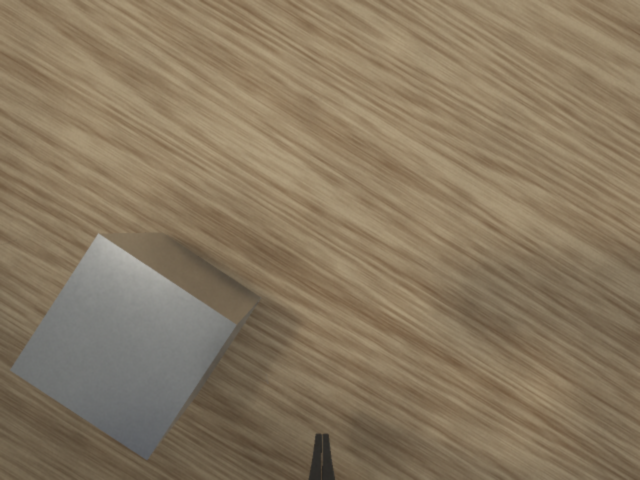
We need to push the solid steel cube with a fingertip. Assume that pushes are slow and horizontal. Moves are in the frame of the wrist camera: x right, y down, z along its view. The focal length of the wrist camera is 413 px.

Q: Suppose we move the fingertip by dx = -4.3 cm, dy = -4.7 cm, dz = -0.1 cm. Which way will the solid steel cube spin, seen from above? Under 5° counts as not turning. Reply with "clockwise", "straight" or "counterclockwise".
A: counterclockwise

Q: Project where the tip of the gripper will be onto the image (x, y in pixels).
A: (196, 321)

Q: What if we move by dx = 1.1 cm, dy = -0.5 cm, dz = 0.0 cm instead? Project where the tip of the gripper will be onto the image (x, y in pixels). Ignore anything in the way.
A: (354, 441)

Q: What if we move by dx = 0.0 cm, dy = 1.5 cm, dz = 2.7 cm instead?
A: (321, 459)

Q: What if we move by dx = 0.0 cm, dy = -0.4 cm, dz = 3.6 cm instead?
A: (321, 402)
